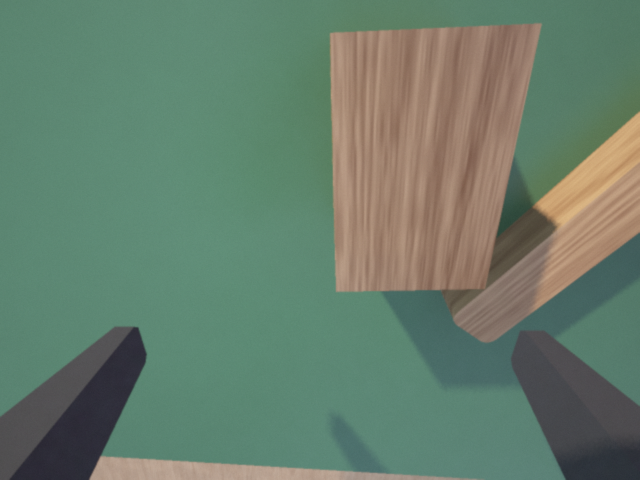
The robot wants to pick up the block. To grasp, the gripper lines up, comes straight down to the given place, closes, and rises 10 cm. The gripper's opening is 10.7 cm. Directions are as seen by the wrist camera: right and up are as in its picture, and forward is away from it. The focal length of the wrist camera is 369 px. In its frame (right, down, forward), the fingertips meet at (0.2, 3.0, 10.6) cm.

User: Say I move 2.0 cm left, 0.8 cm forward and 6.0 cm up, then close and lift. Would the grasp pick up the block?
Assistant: No

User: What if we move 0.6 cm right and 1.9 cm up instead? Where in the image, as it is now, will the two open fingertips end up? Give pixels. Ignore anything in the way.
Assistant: (164, 275) and (537, 278)

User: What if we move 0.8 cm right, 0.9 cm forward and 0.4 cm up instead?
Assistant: (182, 320) and (525, 323)
